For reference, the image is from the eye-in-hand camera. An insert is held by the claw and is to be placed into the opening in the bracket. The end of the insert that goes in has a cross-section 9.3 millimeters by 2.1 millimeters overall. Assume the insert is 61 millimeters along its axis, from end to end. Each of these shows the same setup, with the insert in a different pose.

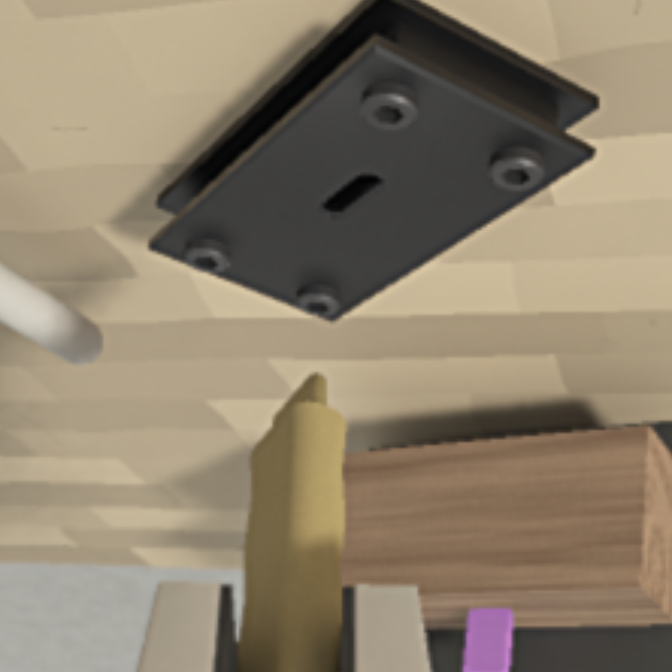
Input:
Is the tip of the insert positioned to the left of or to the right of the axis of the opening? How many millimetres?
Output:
2.4 mm left
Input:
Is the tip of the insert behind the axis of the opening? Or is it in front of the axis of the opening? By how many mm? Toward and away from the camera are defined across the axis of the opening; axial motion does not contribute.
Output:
4.3 mm behind
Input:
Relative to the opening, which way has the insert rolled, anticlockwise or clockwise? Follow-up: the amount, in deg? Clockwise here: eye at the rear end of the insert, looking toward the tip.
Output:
1 deg anticlockwise
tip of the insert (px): (299, 399)

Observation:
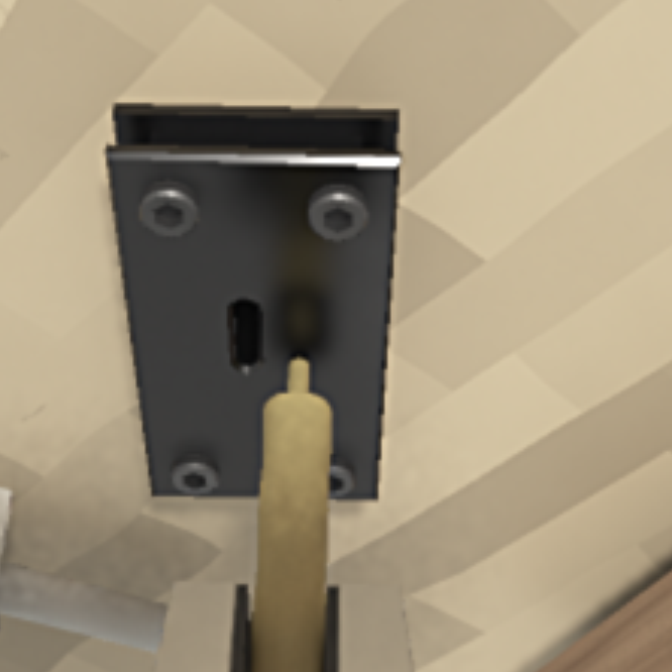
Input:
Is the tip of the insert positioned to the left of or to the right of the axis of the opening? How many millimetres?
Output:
5.8 mm right
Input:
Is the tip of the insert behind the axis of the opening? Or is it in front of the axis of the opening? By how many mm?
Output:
5.5 mm behind
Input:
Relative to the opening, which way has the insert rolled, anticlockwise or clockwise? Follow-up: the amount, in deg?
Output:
0 deg
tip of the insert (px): (299, 388)

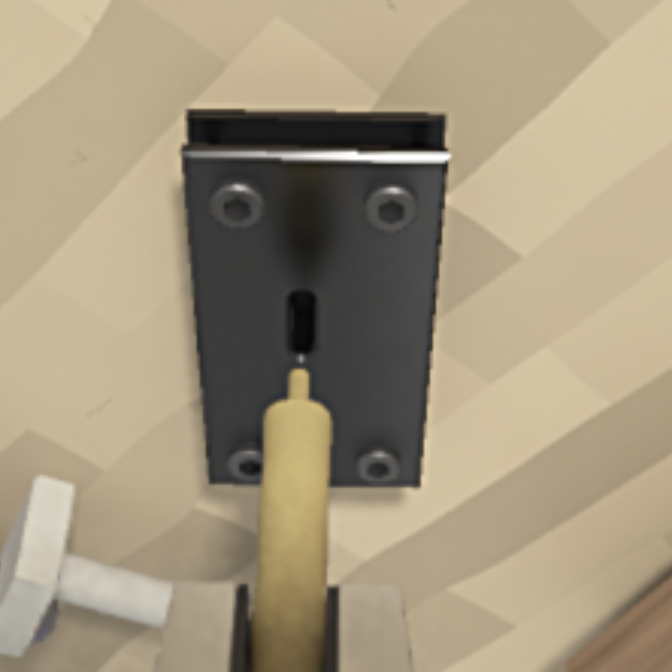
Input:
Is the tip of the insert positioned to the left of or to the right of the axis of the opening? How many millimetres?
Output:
0.0 mm
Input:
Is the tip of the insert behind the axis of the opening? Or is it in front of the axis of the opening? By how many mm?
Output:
0.0 mm
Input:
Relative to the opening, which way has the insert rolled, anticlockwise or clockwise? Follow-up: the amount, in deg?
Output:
0 deg
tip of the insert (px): (299, 399)

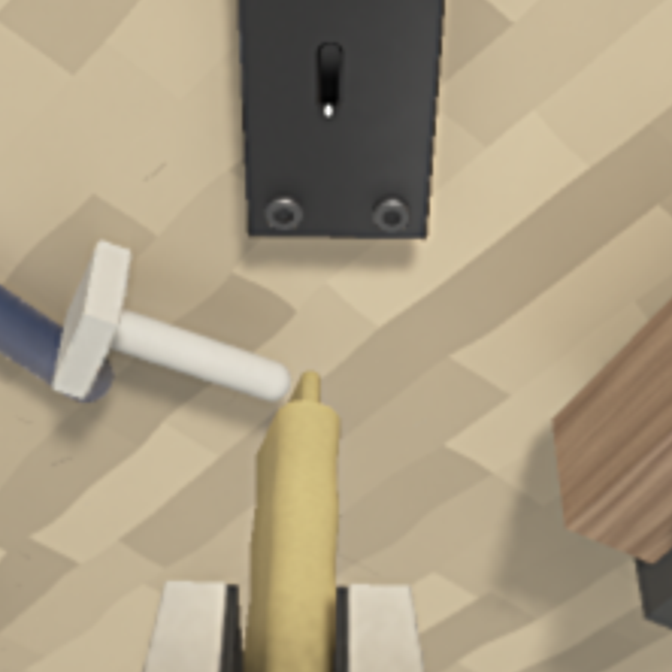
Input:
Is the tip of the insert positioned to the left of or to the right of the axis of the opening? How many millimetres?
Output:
2.3 mm left
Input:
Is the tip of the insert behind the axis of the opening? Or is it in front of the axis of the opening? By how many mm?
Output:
0.5 mm behind
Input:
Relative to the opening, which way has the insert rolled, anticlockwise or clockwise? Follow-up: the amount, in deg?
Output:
20 deg clockwise
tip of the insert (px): (299, 399)

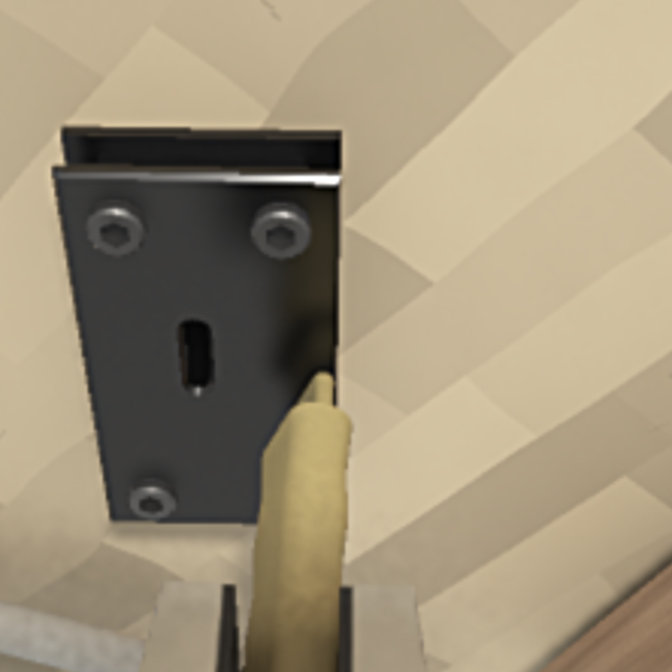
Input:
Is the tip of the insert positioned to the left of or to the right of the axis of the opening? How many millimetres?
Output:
12.1 mm right
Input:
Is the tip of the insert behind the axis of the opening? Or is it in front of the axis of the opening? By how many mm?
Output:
4.0 mm behind
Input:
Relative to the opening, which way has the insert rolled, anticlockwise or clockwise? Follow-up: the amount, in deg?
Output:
24 deg clockwise
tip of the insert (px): (309, 400)

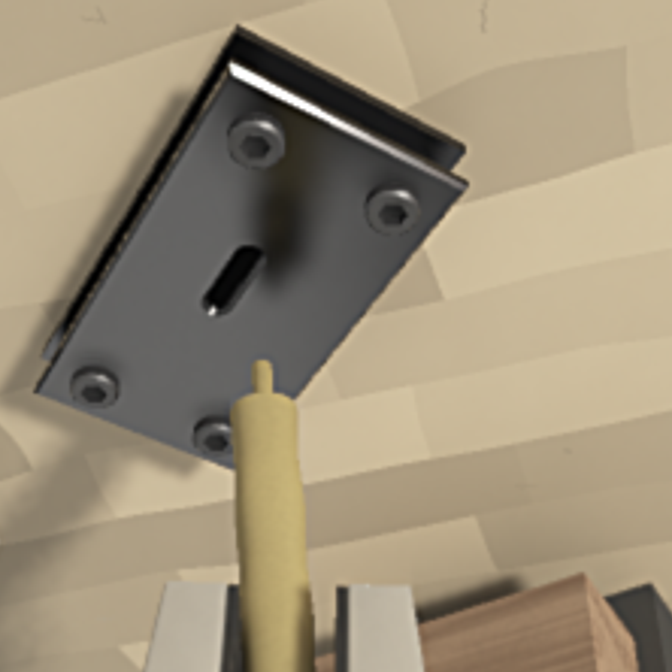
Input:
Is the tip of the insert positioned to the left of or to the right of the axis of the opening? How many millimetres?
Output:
3.9 mm right
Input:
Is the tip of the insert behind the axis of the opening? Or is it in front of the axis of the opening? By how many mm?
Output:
5.8 mm behind
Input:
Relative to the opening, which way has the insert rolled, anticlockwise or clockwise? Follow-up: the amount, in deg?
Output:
30 deg anticlockwise
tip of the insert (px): (262, 389)

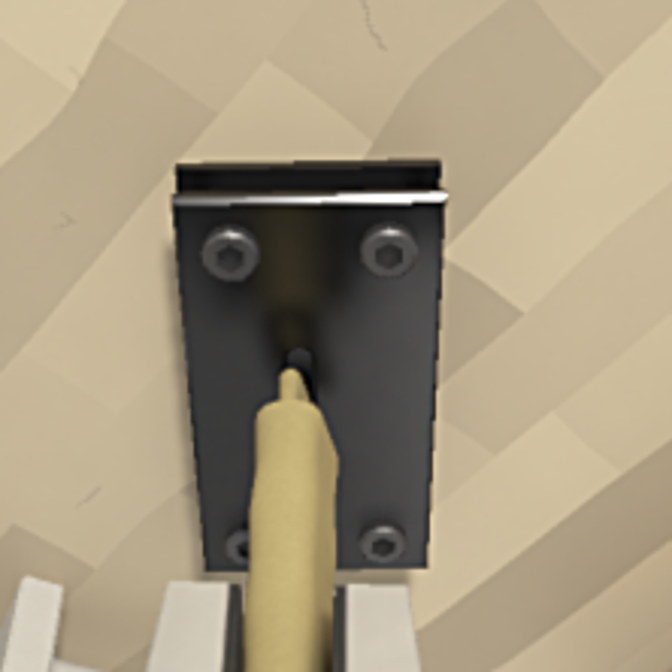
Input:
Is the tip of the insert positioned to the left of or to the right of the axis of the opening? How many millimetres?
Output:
0.1 mm left
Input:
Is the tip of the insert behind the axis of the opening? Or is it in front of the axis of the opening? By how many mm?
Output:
0.0 mm
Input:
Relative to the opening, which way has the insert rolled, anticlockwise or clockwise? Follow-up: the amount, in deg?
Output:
14 deg anticlockwise
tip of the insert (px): (299, 399)

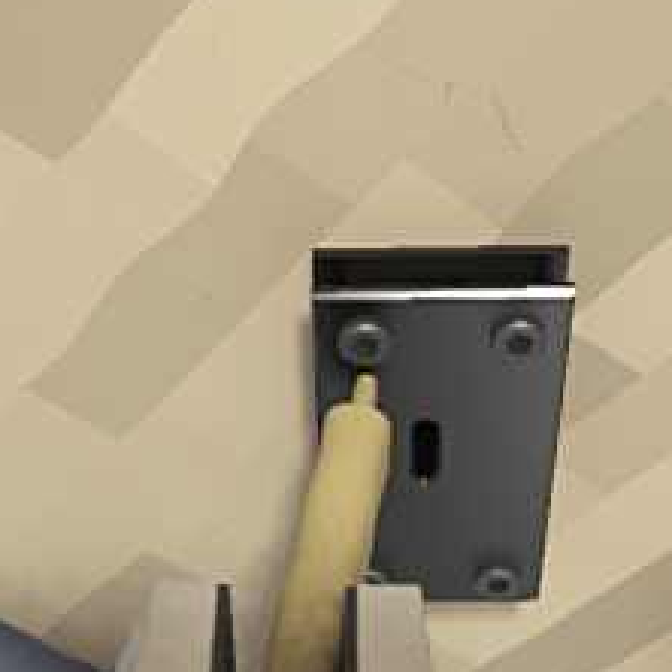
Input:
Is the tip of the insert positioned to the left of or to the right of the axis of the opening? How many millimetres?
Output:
6.3 mm left
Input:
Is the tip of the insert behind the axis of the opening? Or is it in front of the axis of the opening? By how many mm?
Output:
9.7 mm in front
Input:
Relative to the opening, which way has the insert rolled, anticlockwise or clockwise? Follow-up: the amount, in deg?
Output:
2 deg clockwise
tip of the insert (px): (366, 405)
